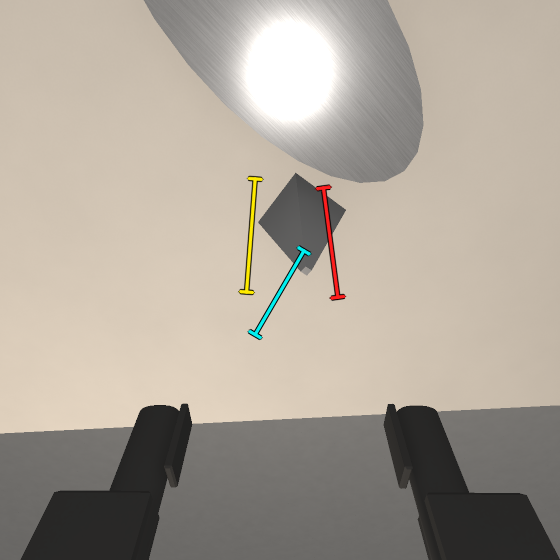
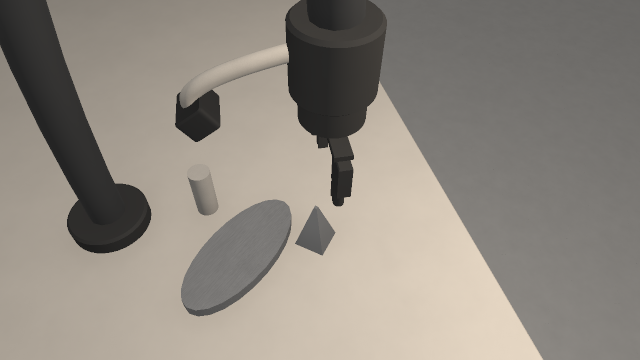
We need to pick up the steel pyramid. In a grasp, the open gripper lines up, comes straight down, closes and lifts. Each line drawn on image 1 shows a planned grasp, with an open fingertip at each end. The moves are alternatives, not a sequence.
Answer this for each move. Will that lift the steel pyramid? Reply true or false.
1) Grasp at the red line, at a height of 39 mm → false
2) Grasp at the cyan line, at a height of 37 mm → false
